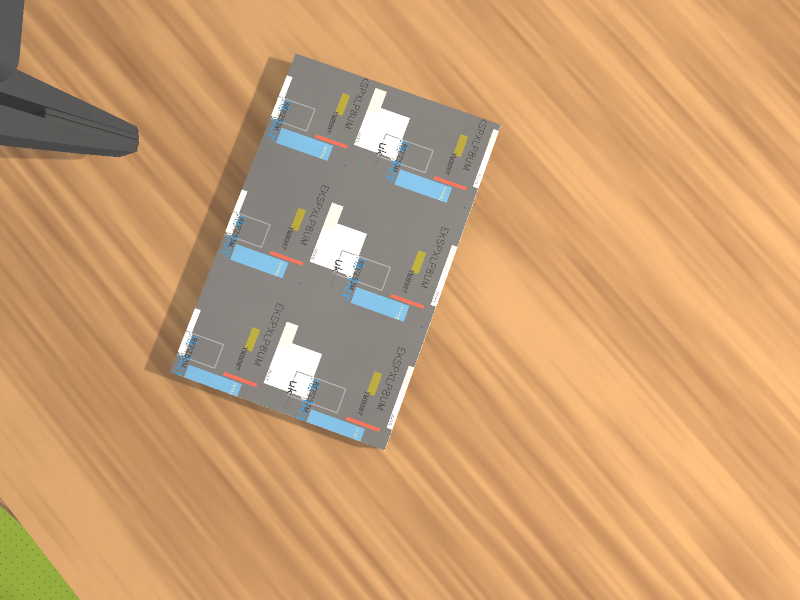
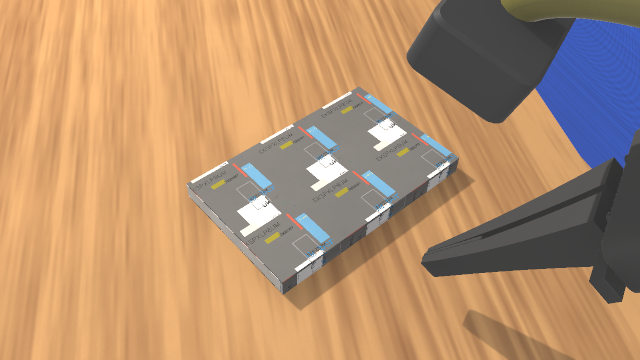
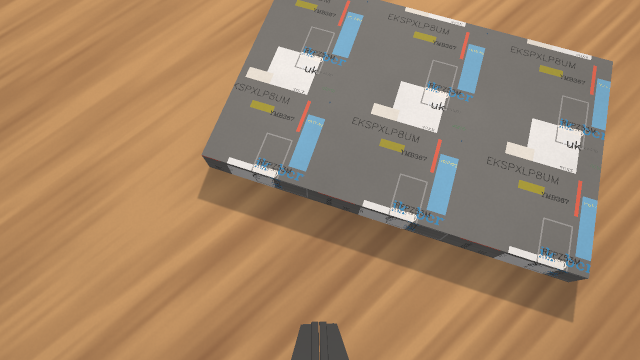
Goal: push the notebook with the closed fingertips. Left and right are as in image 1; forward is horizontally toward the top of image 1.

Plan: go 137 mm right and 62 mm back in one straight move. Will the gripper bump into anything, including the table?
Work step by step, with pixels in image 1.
Path of the gripper's tip: (131, 142) to (476, 297)
Height above the table: 23 mm to 23 mm
Nothing is in the way.
Answer: No
